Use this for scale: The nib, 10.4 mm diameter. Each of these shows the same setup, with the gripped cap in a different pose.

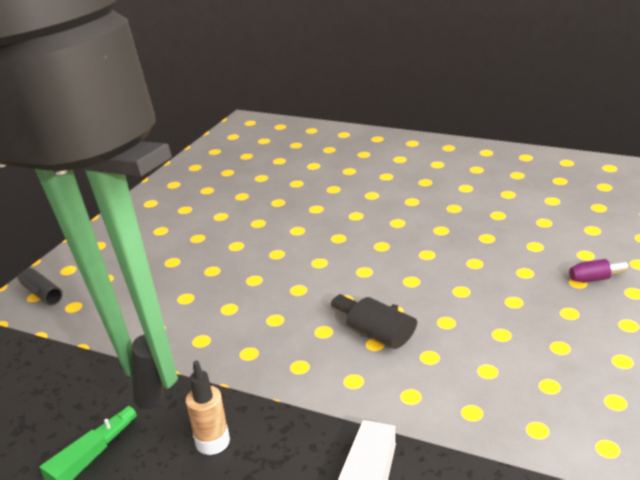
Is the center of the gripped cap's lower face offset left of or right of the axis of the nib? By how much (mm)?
25.9 mm left

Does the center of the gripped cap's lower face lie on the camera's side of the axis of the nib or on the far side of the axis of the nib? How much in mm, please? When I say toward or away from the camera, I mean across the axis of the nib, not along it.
18.3 mm to the camera's side

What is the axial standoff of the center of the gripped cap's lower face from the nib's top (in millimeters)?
2.3

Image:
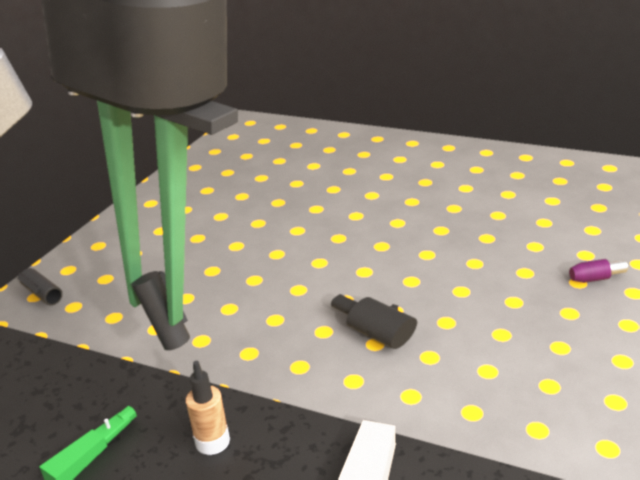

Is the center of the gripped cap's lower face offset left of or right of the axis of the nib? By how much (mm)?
6.9 mm left

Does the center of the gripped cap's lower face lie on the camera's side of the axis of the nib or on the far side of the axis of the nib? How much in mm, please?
2.6 mm to the far side

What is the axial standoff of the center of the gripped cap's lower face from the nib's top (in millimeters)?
13.0

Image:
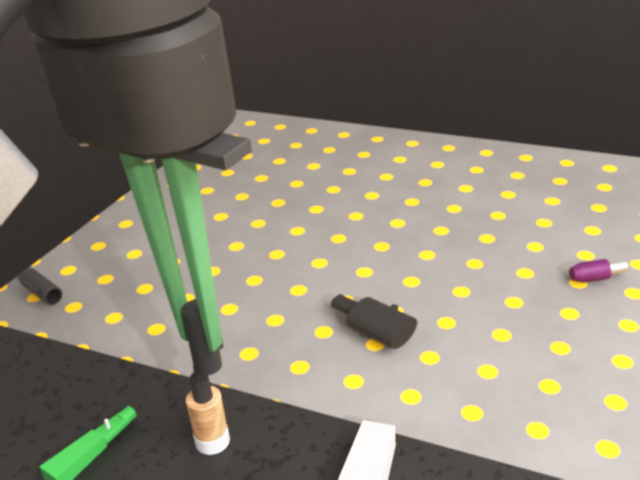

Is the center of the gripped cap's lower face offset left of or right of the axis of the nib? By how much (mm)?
5.6 mm right

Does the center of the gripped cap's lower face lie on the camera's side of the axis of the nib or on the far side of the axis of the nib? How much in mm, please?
5.1 mm to the camera's side

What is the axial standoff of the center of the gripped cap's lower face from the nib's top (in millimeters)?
0.1

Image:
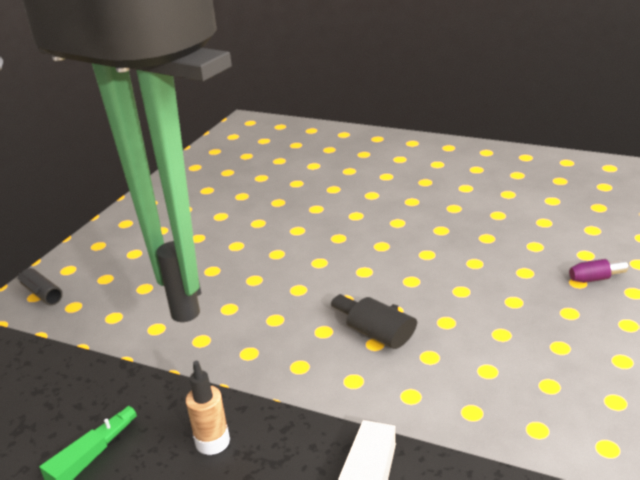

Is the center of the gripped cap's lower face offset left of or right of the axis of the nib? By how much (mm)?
0.0 mm

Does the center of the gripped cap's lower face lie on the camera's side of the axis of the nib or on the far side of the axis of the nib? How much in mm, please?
0.0 mm

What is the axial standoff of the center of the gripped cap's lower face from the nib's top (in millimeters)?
31.3

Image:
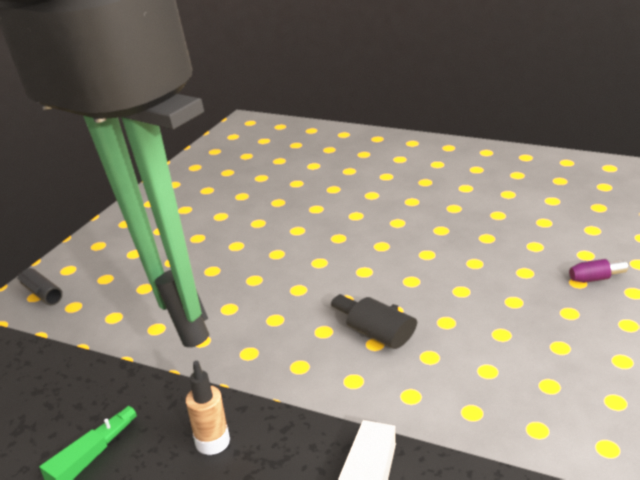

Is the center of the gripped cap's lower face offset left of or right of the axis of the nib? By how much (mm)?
2.4 mm right

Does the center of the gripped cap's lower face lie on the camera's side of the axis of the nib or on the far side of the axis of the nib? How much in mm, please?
1.9 mm to the far side

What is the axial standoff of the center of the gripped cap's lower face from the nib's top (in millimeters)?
13.0

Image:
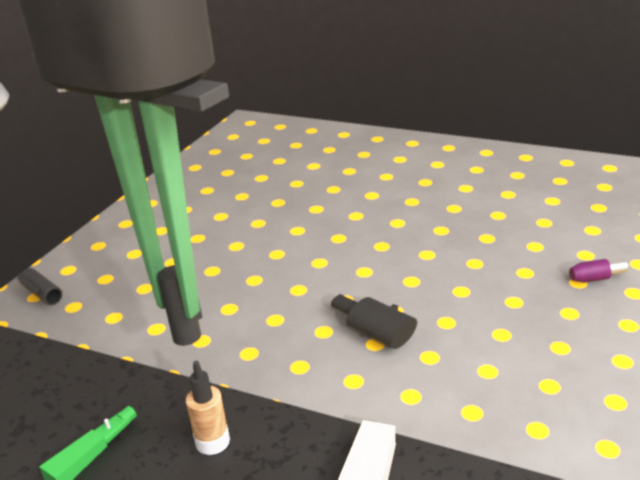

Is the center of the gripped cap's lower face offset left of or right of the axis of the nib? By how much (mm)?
1.6 mm left

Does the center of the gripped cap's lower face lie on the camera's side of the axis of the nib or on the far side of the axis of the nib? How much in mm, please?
1.3 mm to the camera's side

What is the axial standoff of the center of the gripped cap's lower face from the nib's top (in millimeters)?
17.8

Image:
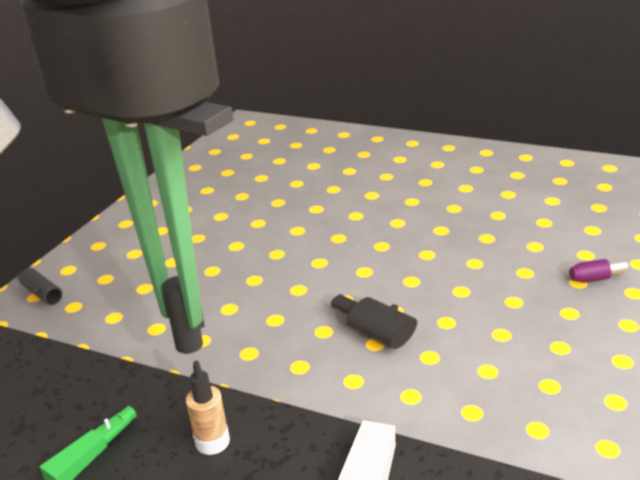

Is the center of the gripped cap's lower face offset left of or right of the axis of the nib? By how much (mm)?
1.3 mm left

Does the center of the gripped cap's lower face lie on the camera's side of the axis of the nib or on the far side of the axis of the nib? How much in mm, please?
4.0 mm to the far side

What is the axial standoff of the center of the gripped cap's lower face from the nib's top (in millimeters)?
8.4
